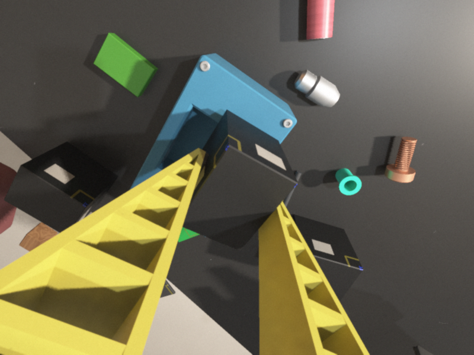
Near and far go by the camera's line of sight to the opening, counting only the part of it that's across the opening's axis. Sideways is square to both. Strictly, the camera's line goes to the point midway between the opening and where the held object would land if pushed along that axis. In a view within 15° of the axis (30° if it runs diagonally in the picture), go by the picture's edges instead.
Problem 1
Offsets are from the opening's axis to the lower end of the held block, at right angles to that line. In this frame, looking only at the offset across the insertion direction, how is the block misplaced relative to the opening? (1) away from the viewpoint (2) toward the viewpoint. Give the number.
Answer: 2
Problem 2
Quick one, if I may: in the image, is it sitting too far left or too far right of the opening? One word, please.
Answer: right
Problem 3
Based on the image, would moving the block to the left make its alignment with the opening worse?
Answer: No
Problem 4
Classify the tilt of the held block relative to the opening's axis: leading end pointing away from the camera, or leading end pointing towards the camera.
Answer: towards
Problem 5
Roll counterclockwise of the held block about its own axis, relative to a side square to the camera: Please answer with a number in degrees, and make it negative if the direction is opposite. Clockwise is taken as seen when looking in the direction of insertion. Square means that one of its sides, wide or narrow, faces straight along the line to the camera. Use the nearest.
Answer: -35
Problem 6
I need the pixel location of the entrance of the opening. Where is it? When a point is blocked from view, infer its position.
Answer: [199, 155]
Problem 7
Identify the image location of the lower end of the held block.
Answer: [231, 157]
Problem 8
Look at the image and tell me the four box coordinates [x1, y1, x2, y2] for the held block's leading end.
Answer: [188, 110, 276, 195]
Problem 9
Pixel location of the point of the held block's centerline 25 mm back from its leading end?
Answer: [232, 174]
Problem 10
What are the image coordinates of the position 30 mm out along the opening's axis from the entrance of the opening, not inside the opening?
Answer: [190, 172]
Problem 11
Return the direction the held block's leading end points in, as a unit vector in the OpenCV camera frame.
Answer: [-0.05, -0.51, 0.86]
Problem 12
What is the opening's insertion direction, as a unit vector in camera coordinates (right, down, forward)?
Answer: [0.06, -0.45, 0.89]
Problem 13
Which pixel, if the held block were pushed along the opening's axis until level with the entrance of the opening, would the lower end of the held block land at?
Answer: [232, 154]
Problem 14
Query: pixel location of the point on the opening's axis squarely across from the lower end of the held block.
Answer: [197, 157]
